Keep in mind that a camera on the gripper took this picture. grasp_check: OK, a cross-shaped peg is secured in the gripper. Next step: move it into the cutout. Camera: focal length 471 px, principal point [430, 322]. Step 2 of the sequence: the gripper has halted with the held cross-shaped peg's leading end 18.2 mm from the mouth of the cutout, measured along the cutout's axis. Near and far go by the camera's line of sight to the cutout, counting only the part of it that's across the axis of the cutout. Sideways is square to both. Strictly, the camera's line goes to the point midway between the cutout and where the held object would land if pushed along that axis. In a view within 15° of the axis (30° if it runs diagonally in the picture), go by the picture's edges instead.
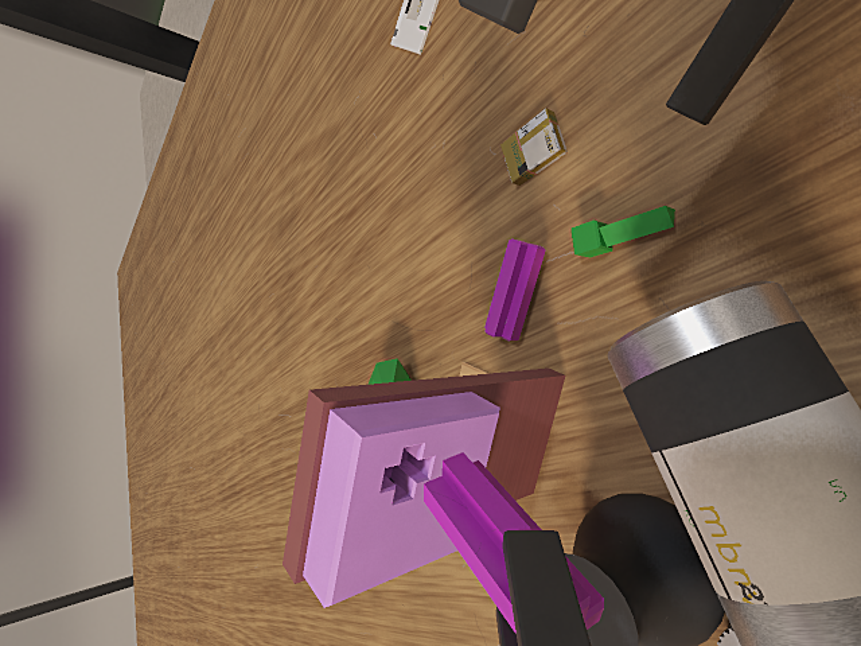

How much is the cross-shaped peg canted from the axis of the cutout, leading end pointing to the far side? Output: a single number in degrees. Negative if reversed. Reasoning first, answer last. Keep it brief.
Leading end at [449, 477]
20 mm back along its center line: [487, 525]
If it were straight, that would be at [496, 514]
The difference has a component of 0.0 px to the near side
At about 1.8 px/mm, that's 0.0 / 1.8 = 0.0 mm
Its back end leans asin(0.0 / 20) = 0° that way
Answer: 0
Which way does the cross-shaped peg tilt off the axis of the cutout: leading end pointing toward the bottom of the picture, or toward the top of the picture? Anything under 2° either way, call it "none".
up
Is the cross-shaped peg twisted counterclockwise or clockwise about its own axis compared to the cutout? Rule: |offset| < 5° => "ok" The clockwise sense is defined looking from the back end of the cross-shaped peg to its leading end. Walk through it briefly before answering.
Across its leading end, its midline runs from [425, 488] to [473, 467]
Matched to the cutout, that would run from [426, 481] to [471, 474]
So it's rolled about 18° counterclockwise
Answer: counterclockwise
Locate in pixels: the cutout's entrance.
[408, 473]
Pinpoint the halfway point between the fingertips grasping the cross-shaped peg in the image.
[524, 573]
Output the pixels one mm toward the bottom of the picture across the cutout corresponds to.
3.0
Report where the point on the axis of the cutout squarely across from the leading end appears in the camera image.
[443, 503]
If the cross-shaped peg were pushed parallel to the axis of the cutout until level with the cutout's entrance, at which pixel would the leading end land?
[414, 450]
